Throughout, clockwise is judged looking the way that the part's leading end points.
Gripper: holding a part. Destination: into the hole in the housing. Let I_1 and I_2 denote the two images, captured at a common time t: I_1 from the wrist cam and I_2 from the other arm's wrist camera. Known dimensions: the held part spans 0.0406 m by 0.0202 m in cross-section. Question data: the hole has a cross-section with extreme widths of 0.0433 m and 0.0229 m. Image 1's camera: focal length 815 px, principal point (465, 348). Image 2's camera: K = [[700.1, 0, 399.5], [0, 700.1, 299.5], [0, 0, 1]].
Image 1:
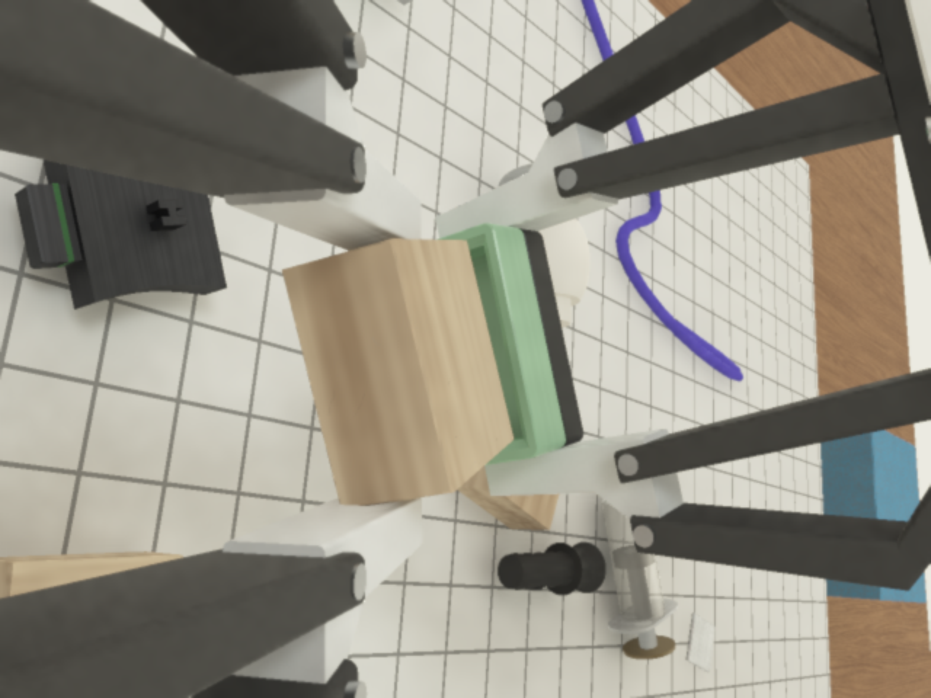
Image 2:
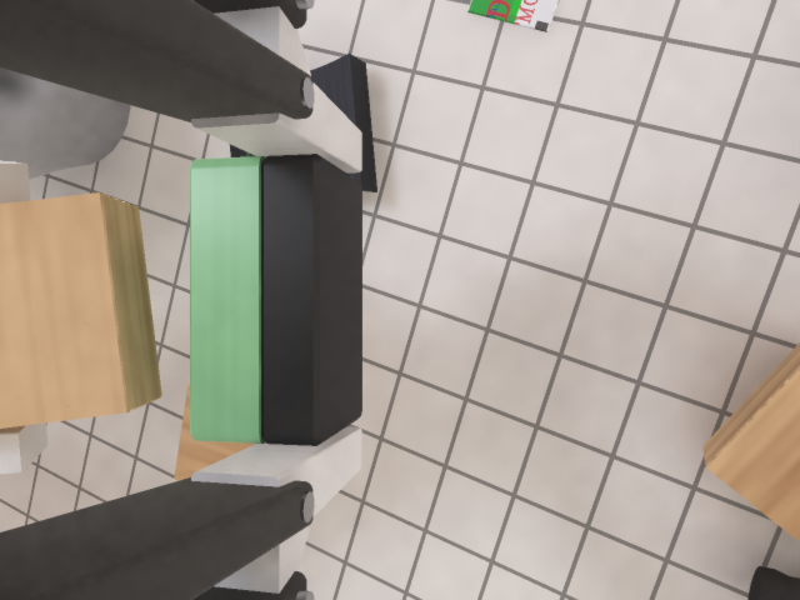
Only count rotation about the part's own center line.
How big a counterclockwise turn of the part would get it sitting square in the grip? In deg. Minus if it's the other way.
-11
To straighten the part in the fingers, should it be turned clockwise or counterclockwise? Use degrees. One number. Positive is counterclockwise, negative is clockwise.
-11
